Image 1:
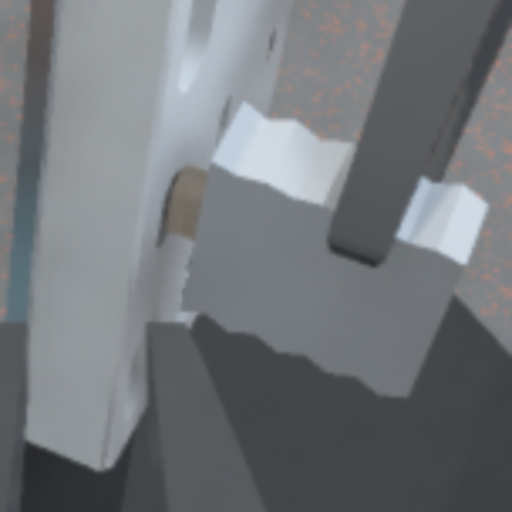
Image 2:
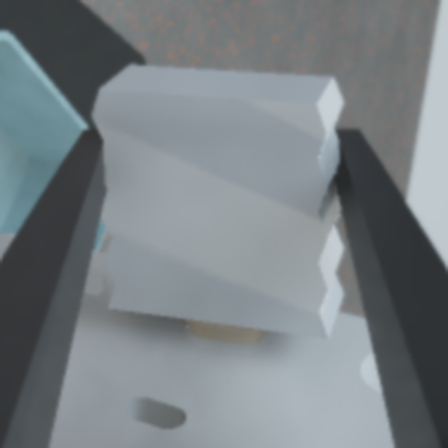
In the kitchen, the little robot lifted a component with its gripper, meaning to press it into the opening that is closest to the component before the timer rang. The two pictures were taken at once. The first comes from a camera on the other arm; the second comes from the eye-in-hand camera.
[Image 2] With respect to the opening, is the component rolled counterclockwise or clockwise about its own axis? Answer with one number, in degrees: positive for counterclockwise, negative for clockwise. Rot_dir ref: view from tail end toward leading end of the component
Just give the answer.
8
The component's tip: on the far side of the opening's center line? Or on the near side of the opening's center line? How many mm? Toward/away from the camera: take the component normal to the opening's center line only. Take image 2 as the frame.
Near side, 2.4 mm
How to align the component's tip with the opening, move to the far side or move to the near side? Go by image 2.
Far side
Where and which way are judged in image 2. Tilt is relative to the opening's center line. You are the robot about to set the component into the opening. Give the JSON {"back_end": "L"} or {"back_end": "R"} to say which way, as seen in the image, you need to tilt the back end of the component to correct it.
{"back_end": "R"}
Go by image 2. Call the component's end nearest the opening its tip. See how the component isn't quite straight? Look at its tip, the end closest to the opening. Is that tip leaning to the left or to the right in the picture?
Right
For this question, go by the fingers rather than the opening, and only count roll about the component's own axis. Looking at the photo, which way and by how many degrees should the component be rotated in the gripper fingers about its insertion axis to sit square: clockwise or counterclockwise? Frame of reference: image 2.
counterclockwise, 17°
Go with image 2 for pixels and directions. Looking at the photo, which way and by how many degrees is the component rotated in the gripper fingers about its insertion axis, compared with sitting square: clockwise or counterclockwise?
clockwise, 17°
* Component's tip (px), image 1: x=176, y=196
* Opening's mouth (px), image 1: x=168, y=209
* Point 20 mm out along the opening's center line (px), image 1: x=279, y=250
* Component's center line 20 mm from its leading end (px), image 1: x=286, y=240
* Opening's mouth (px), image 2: x=223, y=325
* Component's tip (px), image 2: x=227, y=330
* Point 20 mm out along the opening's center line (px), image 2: x=224, y=229
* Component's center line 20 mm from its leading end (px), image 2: x=223, y=232
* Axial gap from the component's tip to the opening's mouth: 0.5 mm
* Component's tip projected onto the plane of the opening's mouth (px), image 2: x=227, y=332
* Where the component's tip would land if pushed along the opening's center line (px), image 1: x=174, y=195
